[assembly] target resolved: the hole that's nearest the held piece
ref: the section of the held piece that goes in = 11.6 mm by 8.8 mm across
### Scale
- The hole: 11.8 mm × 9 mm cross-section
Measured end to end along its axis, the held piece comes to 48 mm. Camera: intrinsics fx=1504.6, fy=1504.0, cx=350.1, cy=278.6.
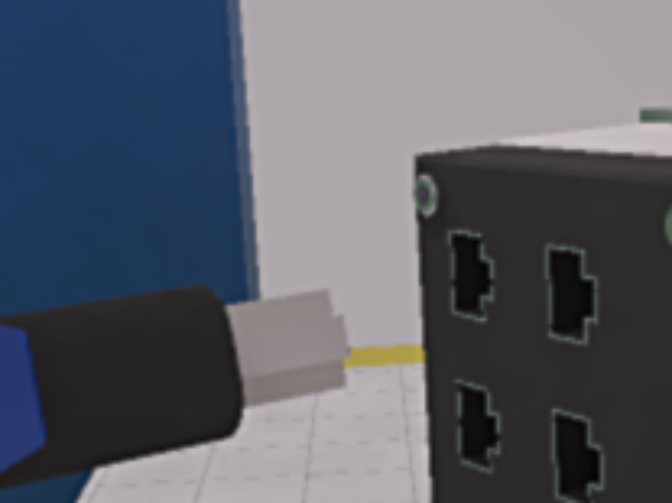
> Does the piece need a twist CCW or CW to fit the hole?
It needs a 15° twist CW.
